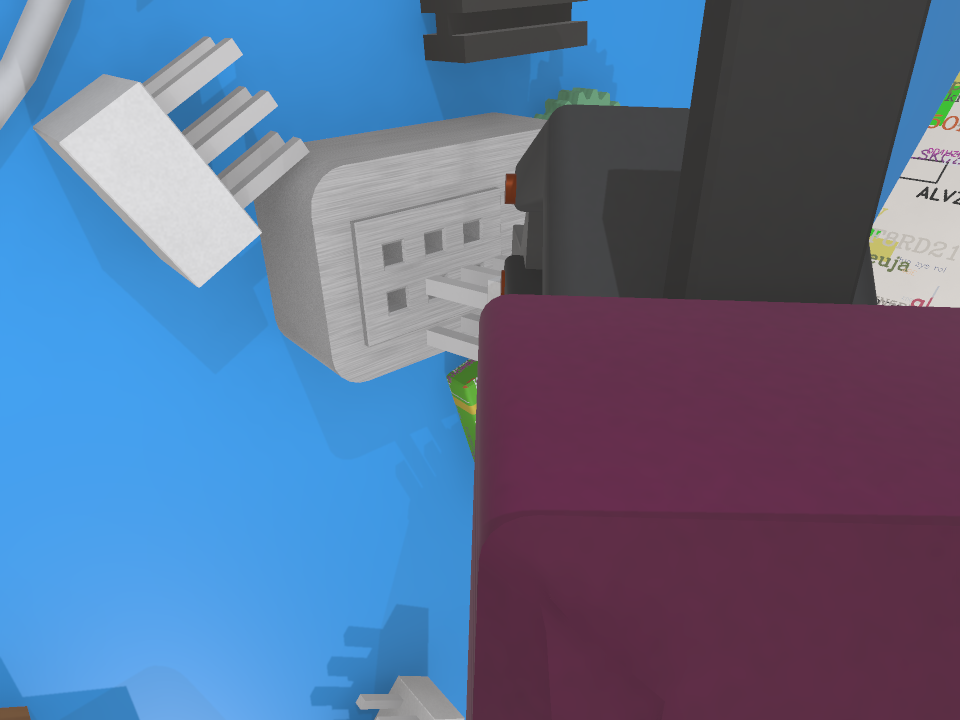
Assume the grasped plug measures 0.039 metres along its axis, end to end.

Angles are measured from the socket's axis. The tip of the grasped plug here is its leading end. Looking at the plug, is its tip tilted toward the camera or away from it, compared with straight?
toward

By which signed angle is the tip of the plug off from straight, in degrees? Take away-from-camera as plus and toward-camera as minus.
-9°

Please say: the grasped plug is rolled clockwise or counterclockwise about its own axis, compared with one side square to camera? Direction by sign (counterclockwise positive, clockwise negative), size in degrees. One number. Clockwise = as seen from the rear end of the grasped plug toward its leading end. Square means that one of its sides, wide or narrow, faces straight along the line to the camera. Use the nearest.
22

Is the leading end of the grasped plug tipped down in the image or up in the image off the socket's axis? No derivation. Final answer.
down

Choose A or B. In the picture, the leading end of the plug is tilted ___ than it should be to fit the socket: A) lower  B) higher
A

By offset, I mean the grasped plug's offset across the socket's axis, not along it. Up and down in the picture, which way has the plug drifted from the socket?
Down
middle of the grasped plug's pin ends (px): (466, 298)

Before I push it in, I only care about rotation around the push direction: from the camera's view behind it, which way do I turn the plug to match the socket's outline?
Counterclockwise

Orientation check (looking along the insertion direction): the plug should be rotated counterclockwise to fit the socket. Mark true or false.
True
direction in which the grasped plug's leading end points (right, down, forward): [-0.78, -0.25, 0.58]
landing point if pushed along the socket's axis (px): (430, 282)
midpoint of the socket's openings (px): (437, 266)
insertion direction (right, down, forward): [-0.63, -0.34, 0.69]
